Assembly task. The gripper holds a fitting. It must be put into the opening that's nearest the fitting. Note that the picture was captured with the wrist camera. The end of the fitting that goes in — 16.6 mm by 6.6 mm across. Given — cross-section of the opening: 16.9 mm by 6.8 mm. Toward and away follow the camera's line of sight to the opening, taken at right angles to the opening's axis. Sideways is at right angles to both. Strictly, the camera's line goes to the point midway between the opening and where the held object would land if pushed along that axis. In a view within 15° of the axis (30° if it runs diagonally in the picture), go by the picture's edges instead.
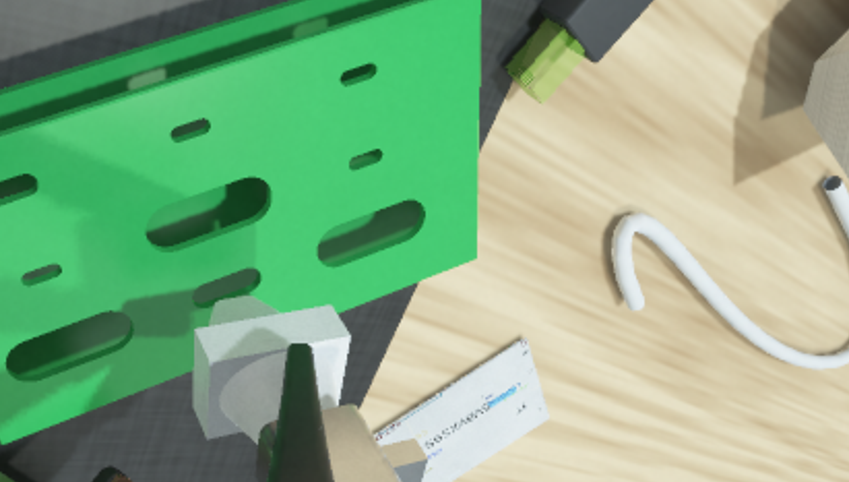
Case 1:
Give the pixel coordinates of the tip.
[234, 304]

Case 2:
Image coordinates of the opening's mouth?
[227, 288]

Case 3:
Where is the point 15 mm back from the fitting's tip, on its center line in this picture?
[257, 348]

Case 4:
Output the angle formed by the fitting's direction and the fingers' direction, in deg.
23°

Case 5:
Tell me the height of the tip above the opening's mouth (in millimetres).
8.8 mm

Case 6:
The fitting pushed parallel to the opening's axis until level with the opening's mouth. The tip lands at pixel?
[220, 283]

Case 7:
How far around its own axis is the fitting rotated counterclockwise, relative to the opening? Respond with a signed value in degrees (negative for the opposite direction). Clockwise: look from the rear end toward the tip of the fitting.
-12

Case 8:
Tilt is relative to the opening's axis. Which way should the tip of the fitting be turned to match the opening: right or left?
Left

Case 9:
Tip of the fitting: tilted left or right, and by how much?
Right by 4°

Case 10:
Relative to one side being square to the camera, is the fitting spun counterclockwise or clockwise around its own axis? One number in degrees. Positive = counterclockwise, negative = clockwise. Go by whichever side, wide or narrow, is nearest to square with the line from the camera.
-24

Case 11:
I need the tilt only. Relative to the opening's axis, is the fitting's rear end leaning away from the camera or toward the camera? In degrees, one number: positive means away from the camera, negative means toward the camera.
+3

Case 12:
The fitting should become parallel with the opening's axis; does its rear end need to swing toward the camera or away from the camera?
Toward
